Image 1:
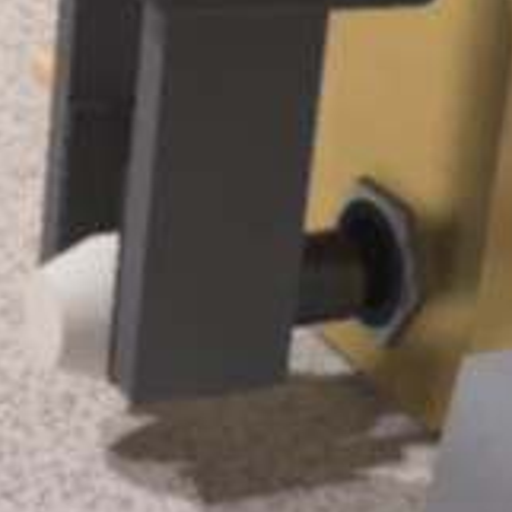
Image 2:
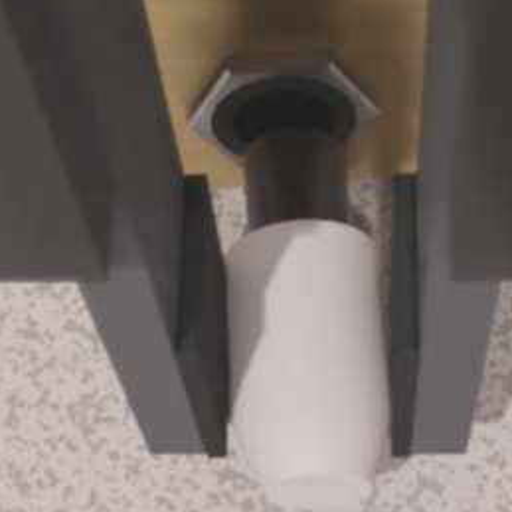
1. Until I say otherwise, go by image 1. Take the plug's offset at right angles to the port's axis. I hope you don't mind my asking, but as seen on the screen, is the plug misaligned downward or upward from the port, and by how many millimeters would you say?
Downward, 0.8 mm
